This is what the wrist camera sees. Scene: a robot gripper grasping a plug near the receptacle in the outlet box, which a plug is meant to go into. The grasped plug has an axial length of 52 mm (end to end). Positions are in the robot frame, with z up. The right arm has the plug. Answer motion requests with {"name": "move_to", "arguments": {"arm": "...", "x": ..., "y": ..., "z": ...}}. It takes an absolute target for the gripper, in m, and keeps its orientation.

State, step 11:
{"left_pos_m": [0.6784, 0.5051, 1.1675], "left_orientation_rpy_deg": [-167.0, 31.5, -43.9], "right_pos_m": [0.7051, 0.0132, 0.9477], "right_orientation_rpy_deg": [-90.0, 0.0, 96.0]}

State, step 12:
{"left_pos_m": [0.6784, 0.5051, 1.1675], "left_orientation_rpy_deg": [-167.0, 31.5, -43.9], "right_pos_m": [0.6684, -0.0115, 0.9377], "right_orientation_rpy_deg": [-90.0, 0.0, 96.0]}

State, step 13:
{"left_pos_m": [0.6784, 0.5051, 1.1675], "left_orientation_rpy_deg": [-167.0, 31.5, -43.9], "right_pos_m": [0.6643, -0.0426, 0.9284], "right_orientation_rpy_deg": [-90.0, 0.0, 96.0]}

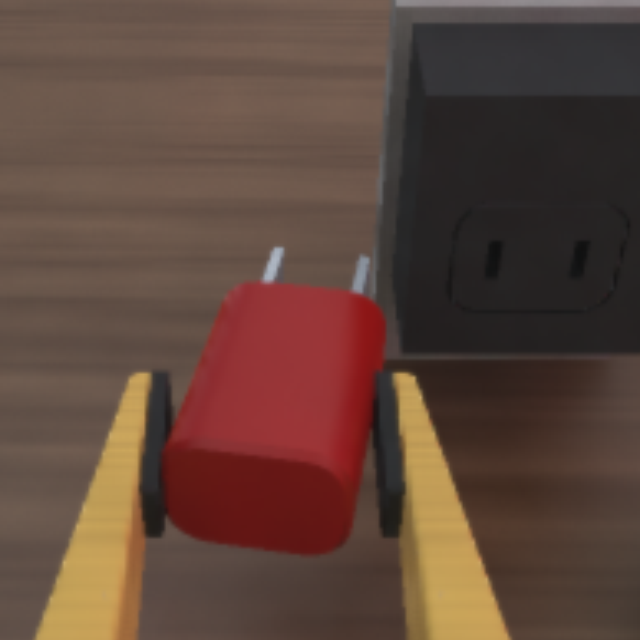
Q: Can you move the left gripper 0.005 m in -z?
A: {"name": "move_to", "arguments": {"arm": "left", "x": 0.6784, "y": 0.5051, "z": 1.1625}}
